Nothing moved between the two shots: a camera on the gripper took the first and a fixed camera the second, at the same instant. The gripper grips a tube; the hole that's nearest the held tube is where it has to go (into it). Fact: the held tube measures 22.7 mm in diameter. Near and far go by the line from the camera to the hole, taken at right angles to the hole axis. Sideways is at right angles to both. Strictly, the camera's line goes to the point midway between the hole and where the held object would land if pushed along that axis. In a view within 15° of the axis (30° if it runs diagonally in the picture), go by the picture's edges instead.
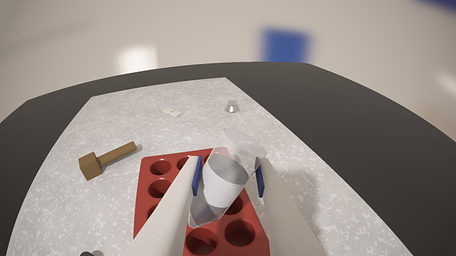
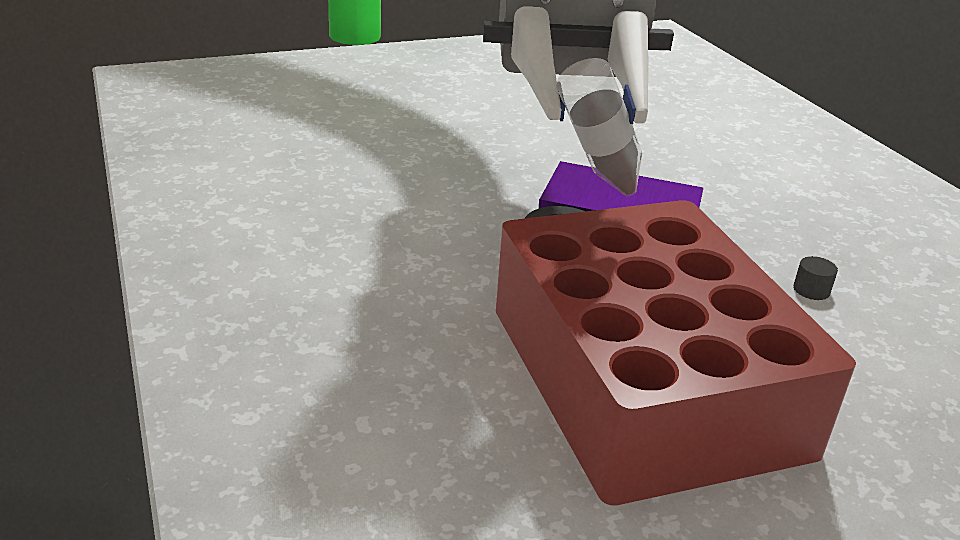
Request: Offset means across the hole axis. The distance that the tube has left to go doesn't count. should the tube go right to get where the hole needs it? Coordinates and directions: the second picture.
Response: no

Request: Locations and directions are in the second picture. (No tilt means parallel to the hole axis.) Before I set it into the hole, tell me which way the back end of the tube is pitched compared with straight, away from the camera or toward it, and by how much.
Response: Toward the camera by 18°

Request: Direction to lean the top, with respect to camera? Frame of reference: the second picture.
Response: Away from the camera.

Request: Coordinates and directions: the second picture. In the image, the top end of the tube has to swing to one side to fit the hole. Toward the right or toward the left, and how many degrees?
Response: Toward the right, 23°

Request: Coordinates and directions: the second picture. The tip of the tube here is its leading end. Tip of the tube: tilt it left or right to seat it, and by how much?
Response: Left by 23°
